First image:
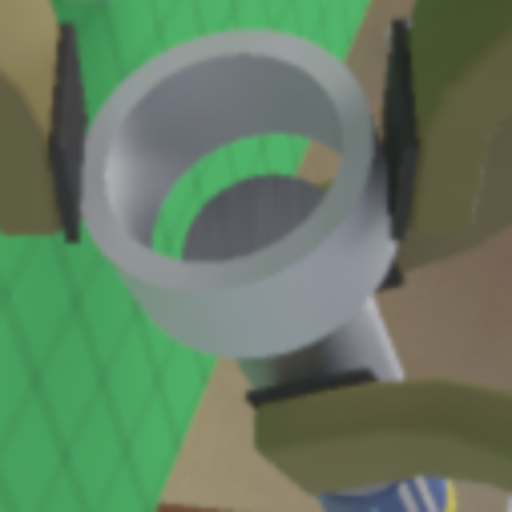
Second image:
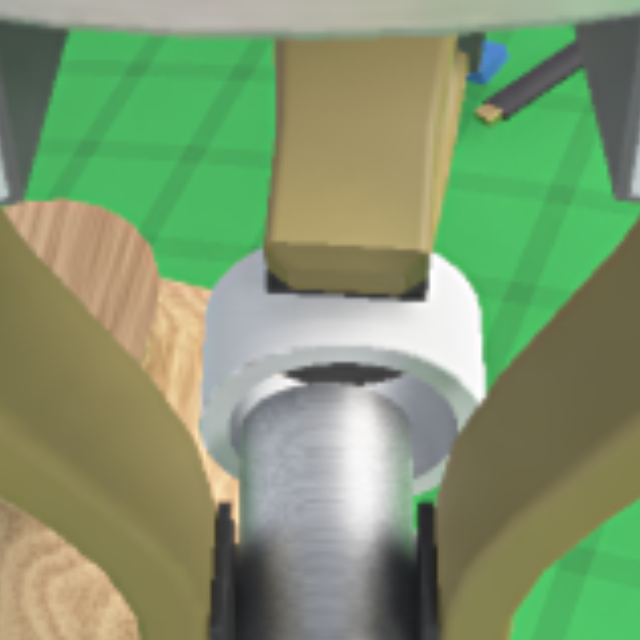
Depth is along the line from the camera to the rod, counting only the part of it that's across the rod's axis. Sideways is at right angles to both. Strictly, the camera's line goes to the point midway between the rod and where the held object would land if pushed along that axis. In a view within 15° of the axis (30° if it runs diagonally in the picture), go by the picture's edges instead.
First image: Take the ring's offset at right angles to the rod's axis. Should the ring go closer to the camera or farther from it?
Closer

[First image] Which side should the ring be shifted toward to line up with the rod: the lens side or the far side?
the lens side

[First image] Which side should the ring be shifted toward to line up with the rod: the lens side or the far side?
the lens side
